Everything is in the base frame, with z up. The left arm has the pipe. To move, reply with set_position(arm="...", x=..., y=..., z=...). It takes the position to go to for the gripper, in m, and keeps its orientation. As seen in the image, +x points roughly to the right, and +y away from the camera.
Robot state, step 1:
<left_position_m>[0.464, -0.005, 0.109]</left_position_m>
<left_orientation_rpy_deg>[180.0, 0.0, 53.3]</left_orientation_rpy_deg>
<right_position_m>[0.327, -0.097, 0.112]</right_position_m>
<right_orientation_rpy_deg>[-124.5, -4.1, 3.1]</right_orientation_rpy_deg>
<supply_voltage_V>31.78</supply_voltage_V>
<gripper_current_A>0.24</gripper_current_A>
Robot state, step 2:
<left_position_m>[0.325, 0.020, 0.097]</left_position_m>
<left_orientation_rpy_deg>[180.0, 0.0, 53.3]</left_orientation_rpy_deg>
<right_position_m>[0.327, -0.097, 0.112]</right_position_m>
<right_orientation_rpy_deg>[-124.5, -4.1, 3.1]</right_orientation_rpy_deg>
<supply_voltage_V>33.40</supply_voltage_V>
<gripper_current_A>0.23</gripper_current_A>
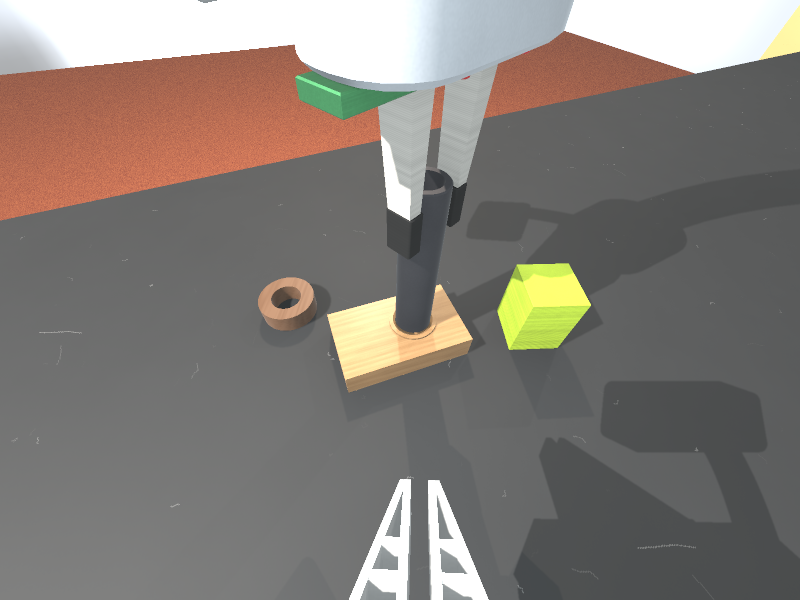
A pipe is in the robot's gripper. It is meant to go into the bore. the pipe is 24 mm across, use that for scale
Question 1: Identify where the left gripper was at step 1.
[0.464, -0.005, 0.109]
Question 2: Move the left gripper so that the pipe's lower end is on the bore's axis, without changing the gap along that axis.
set_position(arm="left", x=0.325, y=0.020, z=0.097)
